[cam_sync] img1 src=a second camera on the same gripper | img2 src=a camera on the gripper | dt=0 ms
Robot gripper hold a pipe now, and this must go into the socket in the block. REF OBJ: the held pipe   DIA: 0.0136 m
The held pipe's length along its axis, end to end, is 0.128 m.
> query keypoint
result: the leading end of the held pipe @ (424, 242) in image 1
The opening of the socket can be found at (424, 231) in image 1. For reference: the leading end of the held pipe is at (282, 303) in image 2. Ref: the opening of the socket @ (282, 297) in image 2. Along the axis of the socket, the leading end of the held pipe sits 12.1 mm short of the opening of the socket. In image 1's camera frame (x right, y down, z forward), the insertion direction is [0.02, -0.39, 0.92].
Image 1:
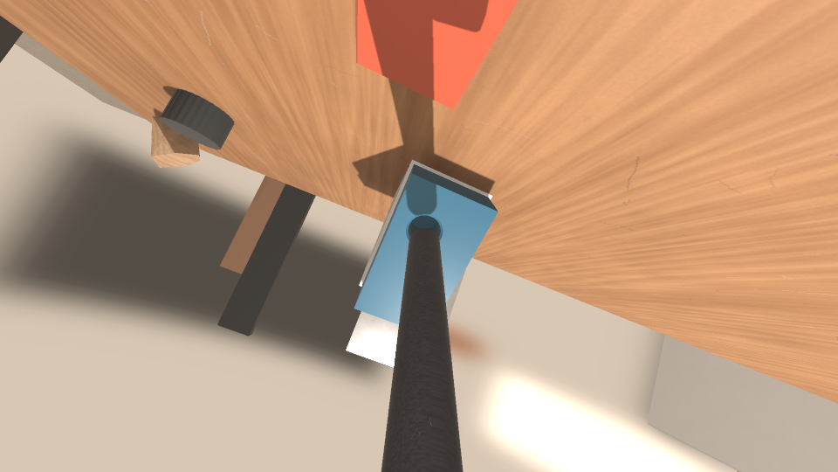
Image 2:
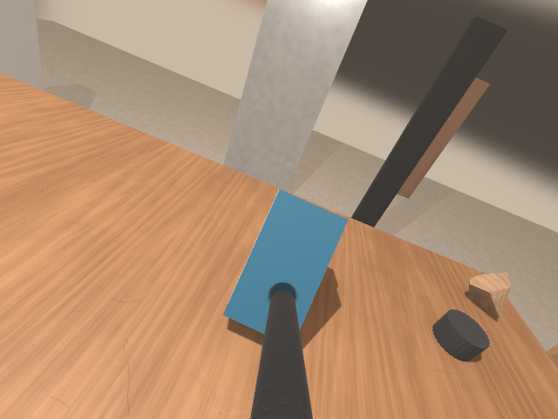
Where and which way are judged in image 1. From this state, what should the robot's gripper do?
It's lined up and straight, so guide it straight in.
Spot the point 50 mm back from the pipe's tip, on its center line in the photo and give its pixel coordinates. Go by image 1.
(423, 313)
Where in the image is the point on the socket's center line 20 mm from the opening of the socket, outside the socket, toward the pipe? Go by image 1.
(424, 249)
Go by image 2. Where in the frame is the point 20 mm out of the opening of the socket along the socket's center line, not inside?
(282, 308)
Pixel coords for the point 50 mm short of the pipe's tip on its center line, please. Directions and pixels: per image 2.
(282, 346)
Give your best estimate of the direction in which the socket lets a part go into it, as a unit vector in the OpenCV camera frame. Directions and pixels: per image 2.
[0.02, 0.04, 1.00]
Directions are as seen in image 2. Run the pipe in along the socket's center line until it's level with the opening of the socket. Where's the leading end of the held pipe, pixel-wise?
(282, 297)
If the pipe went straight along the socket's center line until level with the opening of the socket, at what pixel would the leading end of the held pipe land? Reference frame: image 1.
(424, 231)
